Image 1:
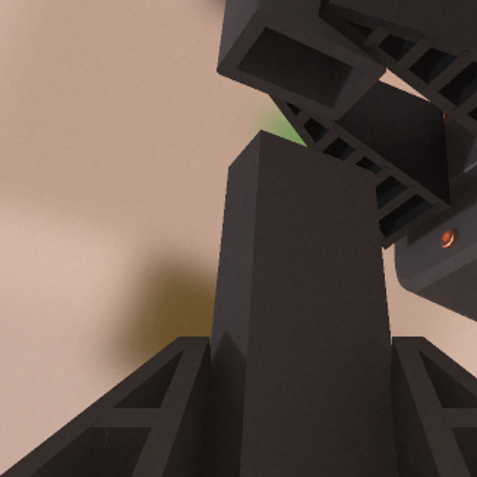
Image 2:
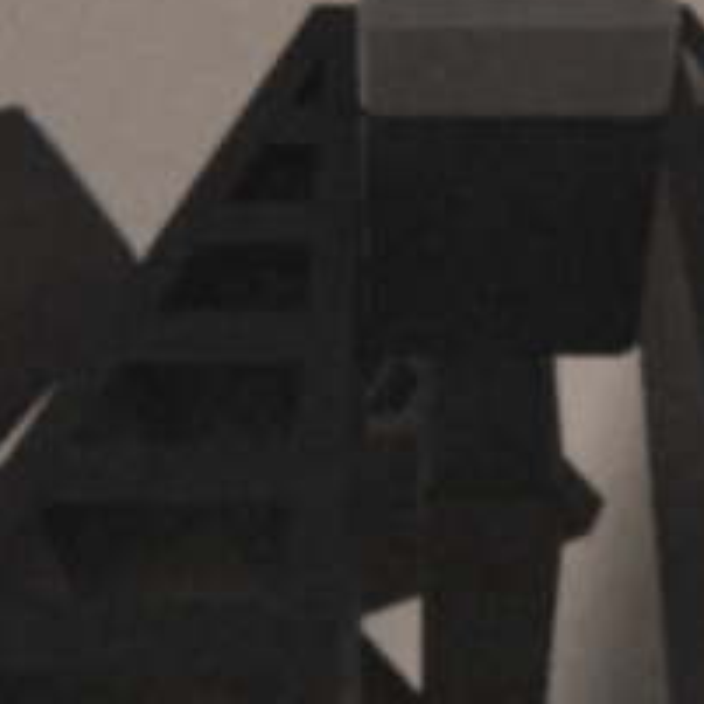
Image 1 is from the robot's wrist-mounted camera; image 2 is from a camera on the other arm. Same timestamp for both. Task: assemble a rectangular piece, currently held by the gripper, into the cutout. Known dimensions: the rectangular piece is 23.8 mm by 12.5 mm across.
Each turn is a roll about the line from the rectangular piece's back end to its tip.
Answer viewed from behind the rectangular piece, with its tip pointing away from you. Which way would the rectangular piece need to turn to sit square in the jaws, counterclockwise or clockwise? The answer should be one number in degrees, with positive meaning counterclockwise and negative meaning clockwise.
+31
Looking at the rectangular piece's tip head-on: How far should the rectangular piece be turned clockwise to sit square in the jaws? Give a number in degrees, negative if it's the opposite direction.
+31
